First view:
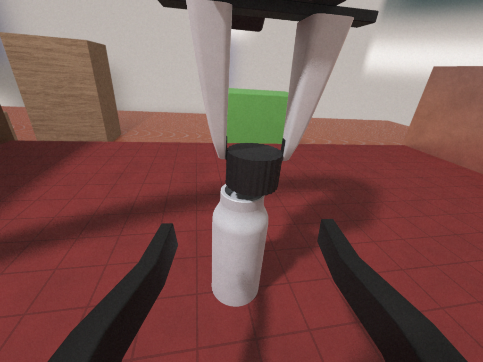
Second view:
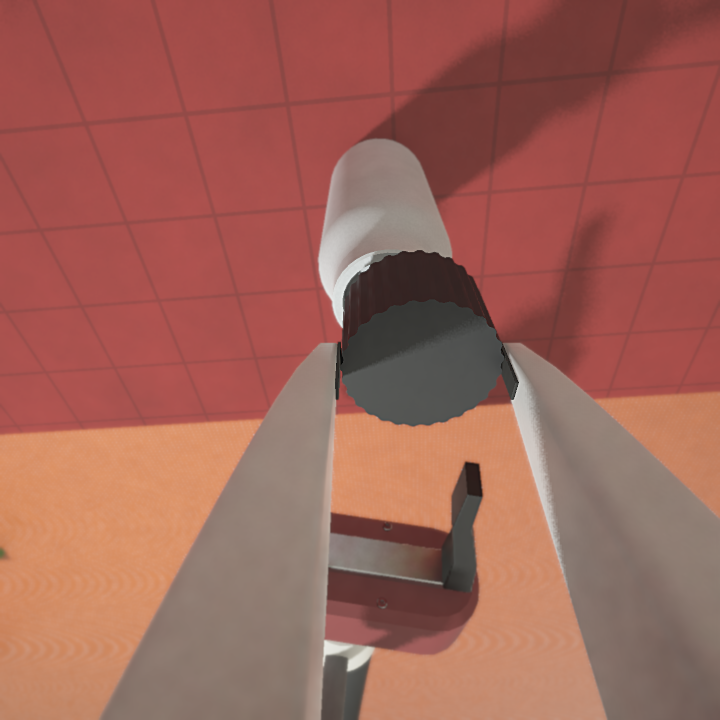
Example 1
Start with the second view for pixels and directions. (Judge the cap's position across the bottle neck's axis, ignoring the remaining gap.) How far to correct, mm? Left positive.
6.9 mm
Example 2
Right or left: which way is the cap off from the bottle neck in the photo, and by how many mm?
Right, 6.9 mm
